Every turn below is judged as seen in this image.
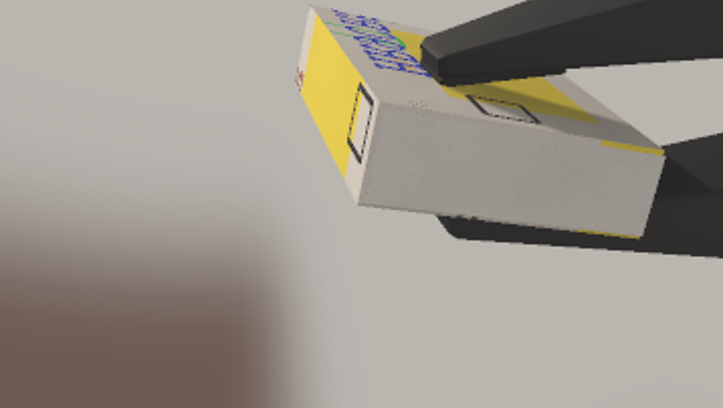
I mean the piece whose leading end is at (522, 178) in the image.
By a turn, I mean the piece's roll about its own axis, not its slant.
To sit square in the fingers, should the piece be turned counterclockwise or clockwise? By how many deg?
counterclockwise, 17°
